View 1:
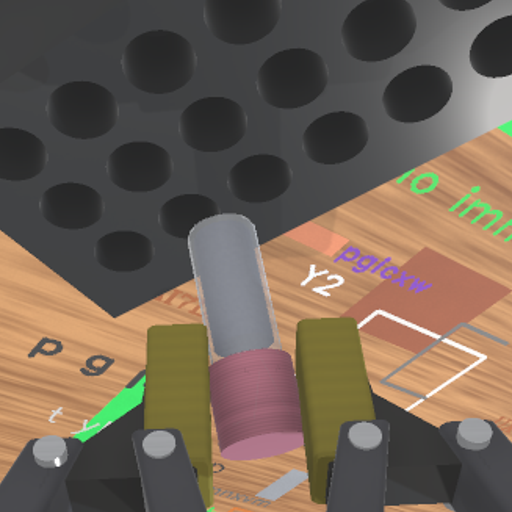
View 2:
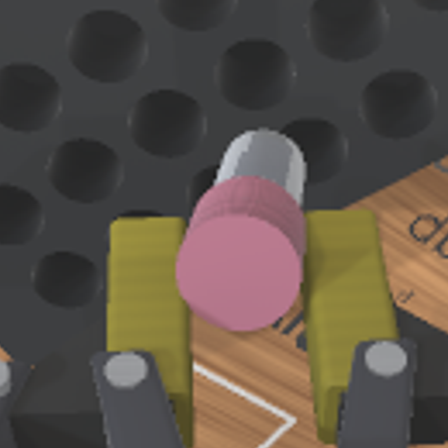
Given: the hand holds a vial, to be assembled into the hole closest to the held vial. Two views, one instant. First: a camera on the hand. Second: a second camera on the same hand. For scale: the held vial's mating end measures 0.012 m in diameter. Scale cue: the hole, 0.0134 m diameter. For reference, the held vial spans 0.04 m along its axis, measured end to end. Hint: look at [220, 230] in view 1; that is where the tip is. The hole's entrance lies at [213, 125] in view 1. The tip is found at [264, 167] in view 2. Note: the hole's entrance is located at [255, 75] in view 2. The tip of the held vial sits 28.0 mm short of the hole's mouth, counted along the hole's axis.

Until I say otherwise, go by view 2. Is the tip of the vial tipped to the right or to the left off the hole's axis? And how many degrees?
right, 4.9 degrees

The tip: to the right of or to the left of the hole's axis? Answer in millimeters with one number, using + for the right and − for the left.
1.1

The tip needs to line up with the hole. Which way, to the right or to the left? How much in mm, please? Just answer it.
left, 1.1 mm

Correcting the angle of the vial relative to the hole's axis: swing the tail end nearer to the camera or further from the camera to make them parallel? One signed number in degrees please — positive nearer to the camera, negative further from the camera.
-14.6

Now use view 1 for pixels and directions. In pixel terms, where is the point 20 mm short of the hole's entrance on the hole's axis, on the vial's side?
[222, 198]

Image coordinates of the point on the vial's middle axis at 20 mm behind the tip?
[241, 334]

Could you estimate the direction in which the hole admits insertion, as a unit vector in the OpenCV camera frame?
[-0.09, -0.81, 0.58]

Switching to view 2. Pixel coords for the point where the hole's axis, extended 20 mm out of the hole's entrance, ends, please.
[256, 136]

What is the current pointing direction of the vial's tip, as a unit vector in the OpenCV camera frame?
[0.13, -0.39, 0.91]

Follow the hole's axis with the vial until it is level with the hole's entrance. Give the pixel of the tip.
[261, 77]

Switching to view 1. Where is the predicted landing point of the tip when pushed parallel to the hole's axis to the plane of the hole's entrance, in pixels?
[207, 124]

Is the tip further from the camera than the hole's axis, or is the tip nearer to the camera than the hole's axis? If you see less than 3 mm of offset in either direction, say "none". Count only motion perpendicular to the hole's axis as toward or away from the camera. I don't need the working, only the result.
none

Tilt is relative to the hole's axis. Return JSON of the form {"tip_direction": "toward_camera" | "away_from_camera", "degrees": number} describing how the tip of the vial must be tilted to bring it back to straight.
{"tip_direction": "away_from_camera", "degrees": 14.8}
